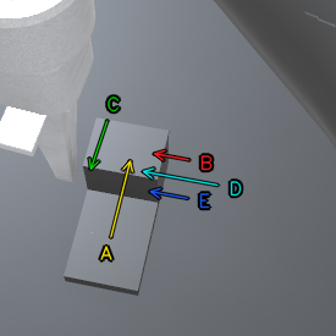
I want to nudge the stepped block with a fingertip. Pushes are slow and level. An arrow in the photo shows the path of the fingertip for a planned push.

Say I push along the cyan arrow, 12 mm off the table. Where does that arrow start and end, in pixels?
From (217, 185) to (143, 171)

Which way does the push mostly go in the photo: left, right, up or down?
left

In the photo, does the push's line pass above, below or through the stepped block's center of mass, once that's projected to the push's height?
Above it

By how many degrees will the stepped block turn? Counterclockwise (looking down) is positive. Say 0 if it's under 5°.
16
